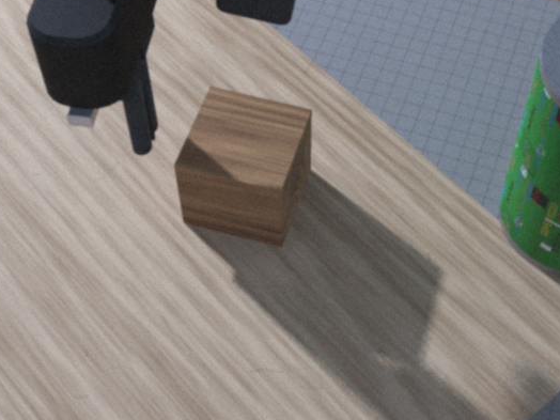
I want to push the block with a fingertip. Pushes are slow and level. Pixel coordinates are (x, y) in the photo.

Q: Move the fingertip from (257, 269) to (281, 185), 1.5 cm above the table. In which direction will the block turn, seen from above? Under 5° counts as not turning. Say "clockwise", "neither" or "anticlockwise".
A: anticlockwise
